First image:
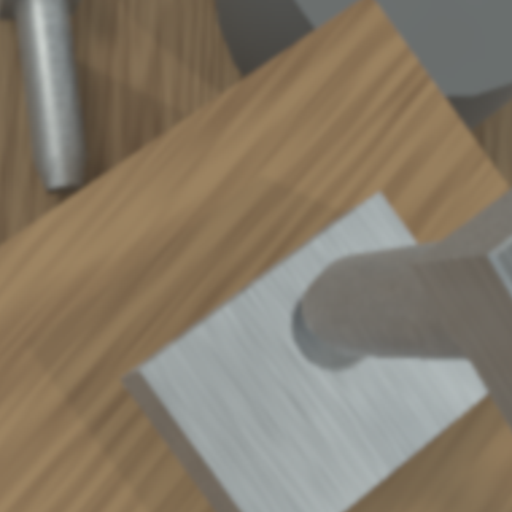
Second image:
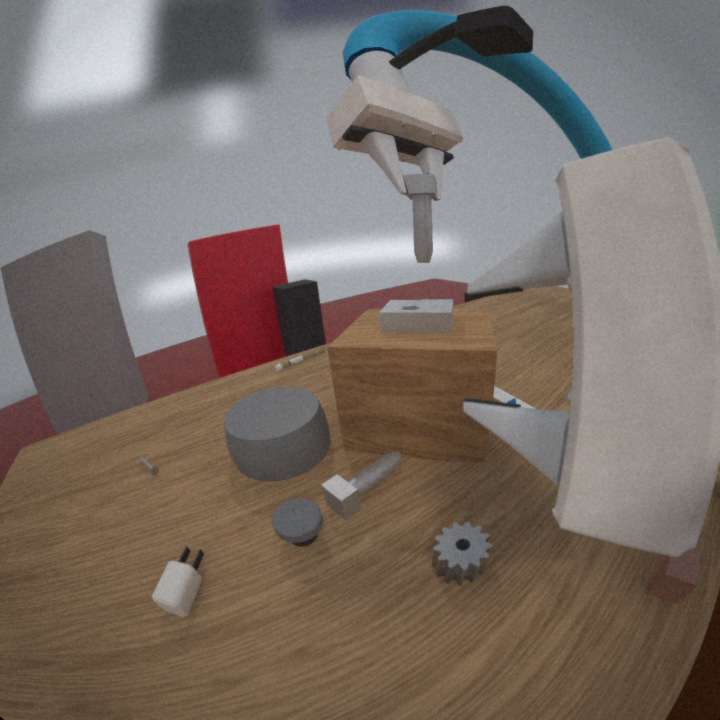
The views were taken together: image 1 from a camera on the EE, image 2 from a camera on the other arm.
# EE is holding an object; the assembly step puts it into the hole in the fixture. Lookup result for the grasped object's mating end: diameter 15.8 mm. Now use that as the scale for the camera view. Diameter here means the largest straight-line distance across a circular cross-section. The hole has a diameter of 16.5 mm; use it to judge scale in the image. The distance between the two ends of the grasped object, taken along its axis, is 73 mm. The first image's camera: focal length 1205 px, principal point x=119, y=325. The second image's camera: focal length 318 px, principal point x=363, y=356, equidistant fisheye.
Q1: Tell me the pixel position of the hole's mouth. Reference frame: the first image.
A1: x=334, y=326

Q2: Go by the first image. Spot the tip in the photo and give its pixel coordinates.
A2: x=332, y=307

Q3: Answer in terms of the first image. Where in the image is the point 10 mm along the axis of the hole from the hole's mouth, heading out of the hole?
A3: x=354, y=318

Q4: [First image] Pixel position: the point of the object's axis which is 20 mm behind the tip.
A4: x=390, y=303

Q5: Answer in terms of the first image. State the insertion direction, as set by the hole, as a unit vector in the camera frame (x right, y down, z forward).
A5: [-0.20, 0.14, 0.97]

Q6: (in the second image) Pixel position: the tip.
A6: x=423, y=262

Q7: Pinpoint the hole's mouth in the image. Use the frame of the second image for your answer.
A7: x=410, y=307

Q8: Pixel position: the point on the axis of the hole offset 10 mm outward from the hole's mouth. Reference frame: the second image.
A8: x=409, y=296

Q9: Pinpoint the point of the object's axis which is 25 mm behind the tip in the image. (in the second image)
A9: x=423, y=233

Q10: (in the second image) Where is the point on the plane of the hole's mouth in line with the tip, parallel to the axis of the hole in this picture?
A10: x=426, y=309

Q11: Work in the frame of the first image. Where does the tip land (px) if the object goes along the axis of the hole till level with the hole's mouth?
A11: x=253, y=338

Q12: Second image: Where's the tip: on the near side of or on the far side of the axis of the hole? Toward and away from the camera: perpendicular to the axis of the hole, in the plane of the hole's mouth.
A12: Near side

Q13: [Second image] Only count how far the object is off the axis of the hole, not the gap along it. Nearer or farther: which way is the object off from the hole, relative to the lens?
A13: Nearer

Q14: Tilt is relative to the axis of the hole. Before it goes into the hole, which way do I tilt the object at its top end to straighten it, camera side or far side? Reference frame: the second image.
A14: Camera side

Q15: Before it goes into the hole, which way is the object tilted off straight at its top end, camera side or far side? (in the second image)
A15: Far side

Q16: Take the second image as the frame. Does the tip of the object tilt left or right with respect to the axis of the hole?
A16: Left

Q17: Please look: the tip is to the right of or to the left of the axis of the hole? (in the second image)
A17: Right
